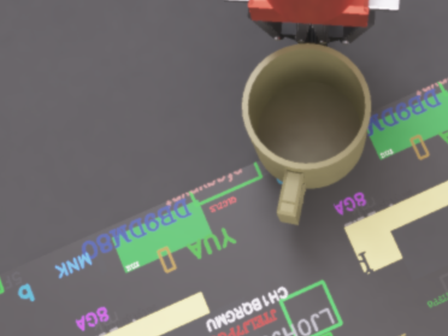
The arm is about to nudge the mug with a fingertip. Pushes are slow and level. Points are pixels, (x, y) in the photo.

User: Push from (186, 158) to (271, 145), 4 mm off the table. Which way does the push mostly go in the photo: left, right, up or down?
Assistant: right

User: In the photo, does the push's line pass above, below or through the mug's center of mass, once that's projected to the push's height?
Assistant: Through it

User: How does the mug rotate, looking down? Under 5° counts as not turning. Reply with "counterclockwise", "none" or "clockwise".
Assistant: none
